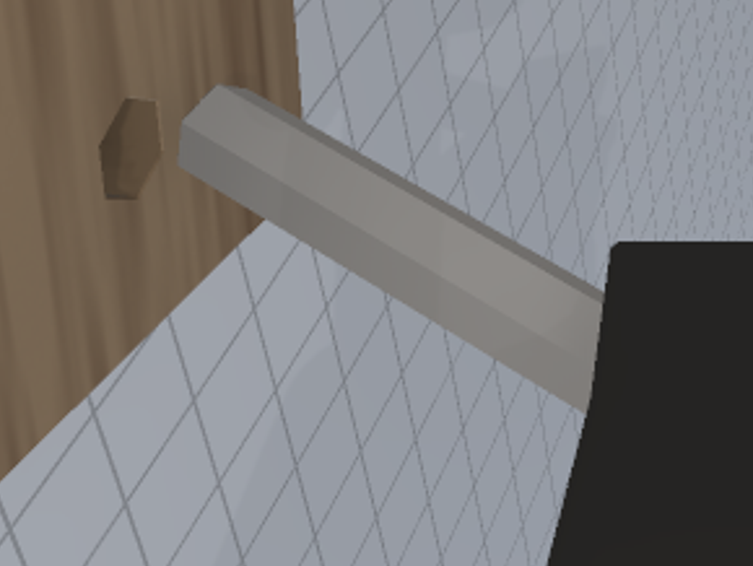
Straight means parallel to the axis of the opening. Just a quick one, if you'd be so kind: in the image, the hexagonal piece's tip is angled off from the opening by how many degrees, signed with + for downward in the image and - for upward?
-18°

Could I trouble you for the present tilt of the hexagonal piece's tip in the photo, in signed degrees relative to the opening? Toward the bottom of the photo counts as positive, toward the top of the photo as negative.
-18°

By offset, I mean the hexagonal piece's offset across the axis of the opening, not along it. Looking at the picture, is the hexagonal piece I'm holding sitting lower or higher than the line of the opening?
higher

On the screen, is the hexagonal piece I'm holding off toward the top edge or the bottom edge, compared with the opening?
top

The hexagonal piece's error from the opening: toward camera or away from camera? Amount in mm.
Away from camera, 6.2 mm.

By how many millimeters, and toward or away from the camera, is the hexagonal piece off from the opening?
6.2 mm away from the camera.

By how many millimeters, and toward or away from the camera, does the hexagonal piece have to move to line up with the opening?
6.2 mm toward the camera.

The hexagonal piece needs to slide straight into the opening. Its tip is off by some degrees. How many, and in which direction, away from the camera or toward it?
7 degrees, away from the camera.

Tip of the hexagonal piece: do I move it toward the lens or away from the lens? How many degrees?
Toward the lens, 7°
